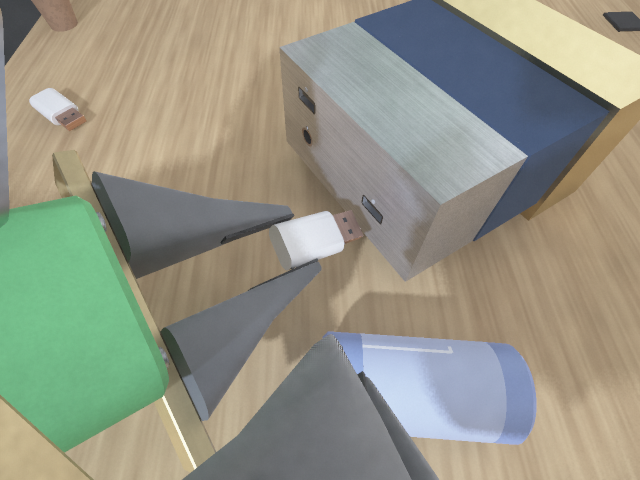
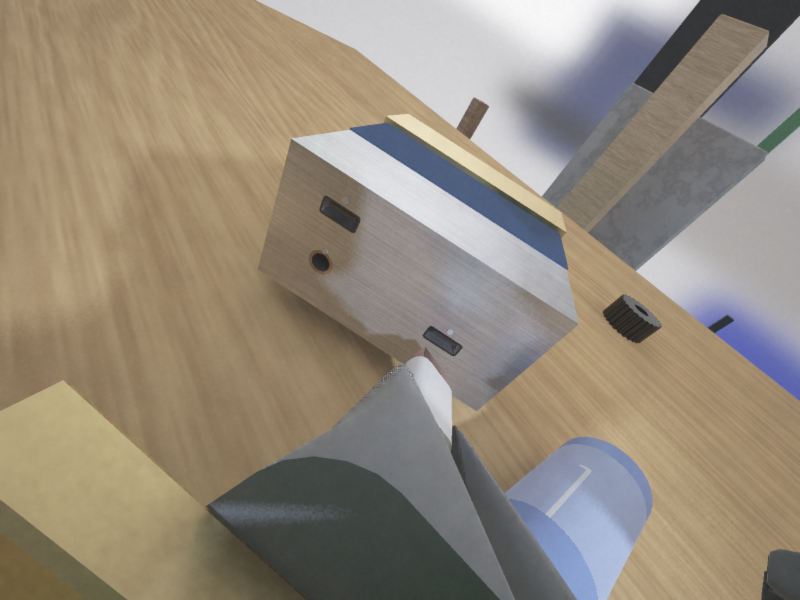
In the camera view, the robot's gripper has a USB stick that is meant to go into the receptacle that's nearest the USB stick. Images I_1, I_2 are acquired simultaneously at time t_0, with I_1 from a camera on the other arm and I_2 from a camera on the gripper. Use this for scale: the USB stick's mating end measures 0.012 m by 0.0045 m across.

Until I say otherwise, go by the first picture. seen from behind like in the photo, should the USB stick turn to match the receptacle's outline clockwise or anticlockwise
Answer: anticlockwise

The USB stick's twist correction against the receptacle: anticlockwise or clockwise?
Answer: The twist correction is anticlockwise.

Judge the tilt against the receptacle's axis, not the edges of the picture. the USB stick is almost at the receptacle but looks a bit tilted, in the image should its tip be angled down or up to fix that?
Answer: its tip should be angled up.

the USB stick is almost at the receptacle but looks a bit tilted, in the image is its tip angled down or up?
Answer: its tip is angled down.

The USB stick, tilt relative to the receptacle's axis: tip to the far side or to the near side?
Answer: Far side

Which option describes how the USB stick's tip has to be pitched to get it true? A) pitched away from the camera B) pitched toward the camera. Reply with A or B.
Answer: B

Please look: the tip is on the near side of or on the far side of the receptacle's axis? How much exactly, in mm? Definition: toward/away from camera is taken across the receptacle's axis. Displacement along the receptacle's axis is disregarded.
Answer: 4.1 mm to the far side

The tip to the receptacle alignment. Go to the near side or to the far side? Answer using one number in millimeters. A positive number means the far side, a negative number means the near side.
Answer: -4.1

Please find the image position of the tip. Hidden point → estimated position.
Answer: (355, 224)

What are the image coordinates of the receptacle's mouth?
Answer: (372, 209)

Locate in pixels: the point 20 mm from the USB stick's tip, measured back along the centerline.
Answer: (317, 236)

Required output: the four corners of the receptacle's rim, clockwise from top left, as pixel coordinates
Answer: (363, 195), (382, 216), (380, 223), (362, 203)

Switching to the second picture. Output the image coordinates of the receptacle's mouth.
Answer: (442, 341)

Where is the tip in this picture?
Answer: (430, 363)

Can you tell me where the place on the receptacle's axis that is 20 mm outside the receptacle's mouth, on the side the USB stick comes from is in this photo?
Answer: (428, 380)

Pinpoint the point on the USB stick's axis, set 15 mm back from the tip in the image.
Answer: (427, 385)

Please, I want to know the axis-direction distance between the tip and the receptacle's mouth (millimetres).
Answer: 8.1

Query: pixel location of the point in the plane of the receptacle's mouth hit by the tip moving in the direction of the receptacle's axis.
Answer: (435, 349)

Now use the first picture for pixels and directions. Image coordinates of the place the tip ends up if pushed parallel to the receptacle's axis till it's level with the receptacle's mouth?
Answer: (370, 216)

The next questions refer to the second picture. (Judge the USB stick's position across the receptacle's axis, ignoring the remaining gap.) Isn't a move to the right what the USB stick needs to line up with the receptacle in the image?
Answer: Yes

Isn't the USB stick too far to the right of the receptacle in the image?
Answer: No

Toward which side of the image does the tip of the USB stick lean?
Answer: Left

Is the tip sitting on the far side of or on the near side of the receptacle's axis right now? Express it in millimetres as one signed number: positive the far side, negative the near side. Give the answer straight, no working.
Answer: +4.5
